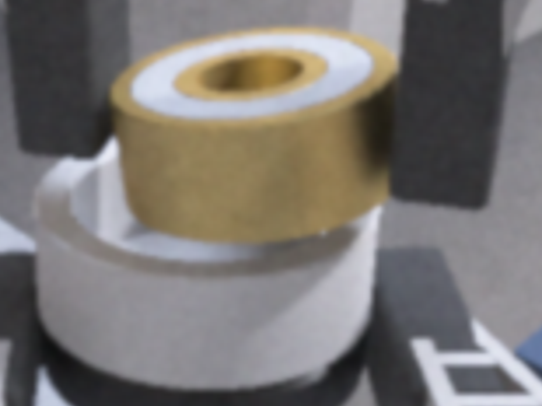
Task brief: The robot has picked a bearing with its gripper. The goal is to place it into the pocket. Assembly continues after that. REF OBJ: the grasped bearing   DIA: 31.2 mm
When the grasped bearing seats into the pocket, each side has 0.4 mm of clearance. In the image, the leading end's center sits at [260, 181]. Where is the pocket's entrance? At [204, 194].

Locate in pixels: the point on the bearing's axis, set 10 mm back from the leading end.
[252, 98]
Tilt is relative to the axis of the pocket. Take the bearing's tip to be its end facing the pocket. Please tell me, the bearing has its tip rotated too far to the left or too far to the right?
Too far to the right.
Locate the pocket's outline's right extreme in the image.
[339, 197]
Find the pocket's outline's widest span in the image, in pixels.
269 px
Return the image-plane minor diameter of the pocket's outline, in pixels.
118 px
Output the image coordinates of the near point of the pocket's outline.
[199, 259]
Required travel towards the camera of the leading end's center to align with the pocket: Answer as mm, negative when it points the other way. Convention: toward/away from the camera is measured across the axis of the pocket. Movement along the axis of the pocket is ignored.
-5
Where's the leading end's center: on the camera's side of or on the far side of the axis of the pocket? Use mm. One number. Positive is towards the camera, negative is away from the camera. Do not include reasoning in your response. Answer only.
5
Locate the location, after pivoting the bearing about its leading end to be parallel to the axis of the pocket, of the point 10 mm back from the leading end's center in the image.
[263, 99]
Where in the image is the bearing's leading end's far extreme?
[259, 130]
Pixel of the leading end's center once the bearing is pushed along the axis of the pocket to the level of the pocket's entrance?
[258, 214]
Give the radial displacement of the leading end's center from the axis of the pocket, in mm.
8 mm
